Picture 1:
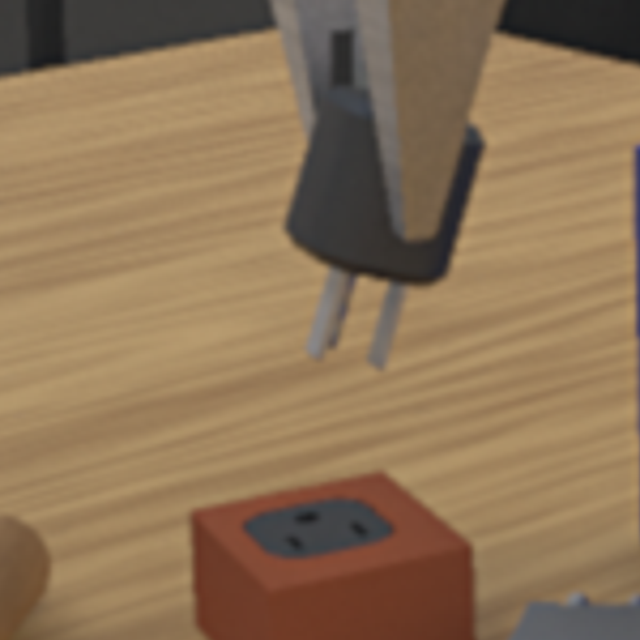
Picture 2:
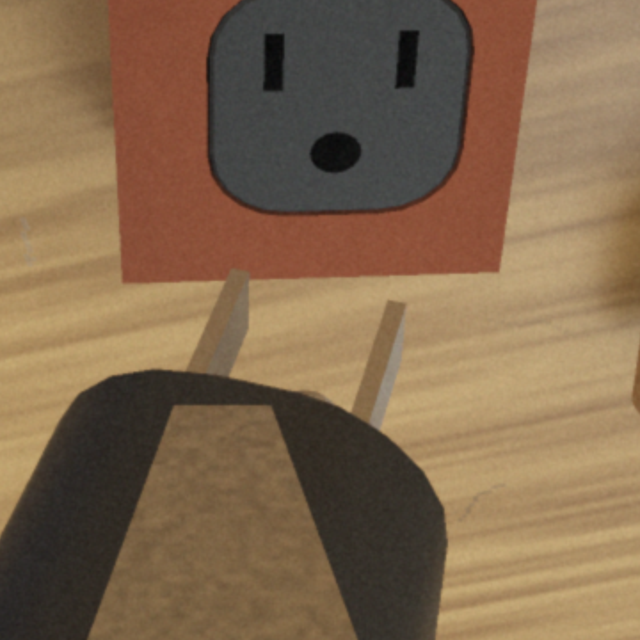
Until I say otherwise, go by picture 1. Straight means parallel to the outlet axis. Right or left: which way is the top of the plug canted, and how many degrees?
Right, 18.1 degrees

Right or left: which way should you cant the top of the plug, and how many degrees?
Left, 18.1 degrees

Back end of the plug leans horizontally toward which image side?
Right

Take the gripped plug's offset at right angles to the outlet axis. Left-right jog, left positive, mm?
4 mm

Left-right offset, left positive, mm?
-4 mm

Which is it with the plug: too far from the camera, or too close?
Too far from the camera, 3 mm.

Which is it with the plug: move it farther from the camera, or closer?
Move it closer to the camera, 3 mm.

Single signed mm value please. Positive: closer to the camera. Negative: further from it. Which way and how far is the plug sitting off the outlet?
-3

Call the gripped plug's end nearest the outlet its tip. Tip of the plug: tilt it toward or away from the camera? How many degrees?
Away, 6.9°

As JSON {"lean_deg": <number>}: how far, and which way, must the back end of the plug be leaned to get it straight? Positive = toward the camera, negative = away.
{"lean_deg": 6.9}
